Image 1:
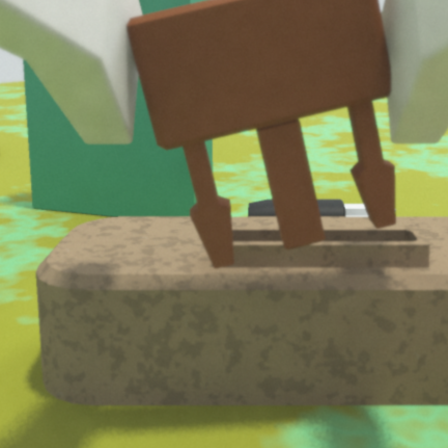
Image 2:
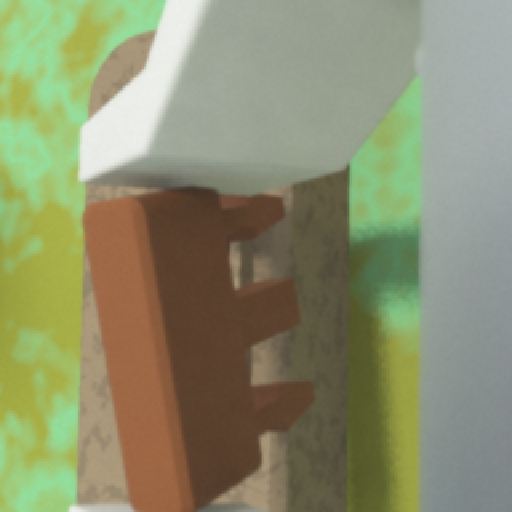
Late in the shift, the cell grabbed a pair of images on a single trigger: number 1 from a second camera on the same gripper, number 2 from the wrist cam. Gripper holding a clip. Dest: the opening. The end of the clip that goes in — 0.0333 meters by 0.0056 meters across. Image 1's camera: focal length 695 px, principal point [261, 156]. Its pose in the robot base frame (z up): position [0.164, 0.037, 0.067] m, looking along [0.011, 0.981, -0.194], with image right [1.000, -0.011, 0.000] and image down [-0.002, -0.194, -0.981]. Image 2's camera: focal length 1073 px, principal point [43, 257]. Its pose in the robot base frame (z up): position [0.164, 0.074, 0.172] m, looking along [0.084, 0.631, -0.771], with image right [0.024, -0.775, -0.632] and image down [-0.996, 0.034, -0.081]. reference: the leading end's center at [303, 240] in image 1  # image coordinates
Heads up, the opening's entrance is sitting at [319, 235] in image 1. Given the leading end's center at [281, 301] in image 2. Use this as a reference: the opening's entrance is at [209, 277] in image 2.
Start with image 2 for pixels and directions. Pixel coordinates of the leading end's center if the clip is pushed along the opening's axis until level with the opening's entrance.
[292, 302]
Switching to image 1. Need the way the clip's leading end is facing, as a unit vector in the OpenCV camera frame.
[0.22, 0.95, 0.23]
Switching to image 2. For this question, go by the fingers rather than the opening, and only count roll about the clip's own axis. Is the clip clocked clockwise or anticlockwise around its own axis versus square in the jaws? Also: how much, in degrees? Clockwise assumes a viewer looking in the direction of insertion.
5° anticlockwise
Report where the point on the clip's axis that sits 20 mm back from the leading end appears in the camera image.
[216, 328]
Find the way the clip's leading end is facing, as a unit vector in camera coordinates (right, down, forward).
[0.59, -0.14, 0.79]
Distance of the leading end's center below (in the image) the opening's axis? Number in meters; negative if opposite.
0.0023
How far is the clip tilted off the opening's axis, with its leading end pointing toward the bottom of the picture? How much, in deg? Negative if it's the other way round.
-12
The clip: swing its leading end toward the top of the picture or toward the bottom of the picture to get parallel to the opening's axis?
Down
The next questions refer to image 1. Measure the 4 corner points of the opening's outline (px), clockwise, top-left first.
[225, 229], [410, 229], [419, 241], [223, 241]
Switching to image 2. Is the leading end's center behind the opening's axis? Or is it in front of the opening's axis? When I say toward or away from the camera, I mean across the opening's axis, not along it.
In front
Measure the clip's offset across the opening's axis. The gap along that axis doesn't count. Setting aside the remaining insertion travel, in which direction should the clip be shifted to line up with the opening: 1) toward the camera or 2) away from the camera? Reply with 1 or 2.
2
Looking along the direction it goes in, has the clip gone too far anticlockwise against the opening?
Yes
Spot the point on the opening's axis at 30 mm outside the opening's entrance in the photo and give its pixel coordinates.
[93, 262]
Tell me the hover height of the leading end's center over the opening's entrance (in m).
0.0035
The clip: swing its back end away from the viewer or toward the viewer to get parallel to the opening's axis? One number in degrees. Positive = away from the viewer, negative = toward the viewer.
4
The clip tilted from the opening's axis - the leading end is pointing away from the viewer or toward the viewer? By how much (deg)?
4° away
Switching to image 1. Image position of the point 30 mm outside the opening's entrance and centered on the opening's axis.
[322, 70]
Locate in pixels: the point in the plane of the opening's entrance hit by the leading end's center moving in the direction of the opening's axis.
[303, 261]
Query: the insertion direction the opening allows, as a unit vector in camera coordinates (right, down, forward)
[0.00, 0.98, 0.19]
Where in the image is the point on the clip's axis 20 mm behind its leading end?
[276, 122]
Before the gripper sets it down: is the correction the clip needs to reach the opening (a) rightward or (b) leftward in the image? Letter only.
a
